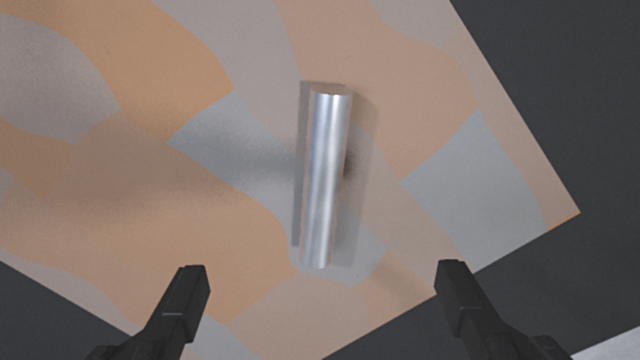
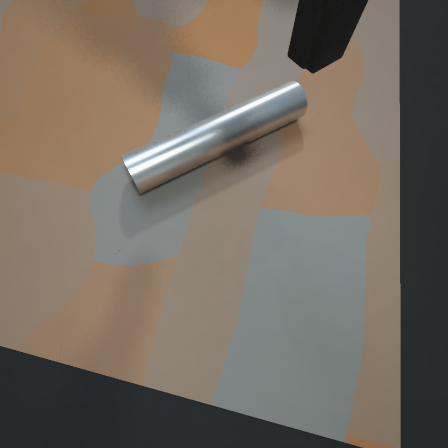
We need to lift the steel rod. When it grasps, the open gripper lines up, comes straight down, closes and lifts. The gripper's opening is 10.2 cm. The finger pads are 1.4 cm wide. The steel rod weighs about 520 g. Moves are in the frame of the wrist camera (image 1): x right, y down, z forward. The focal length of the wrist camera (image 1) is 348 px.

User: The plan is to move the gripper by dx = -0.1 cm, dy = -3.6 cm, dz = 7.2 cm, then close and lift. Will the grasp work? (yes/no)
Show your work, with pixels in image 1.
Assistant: Open fingertips: (242, 192) and (397, 189)
Their height above the table: 2.2 cm
Way in: clear.
The fingers overlap it by 0.4 cm from their tips.
They meet a corner or a slope.
That's too steep for friction to hold.
Answer: no
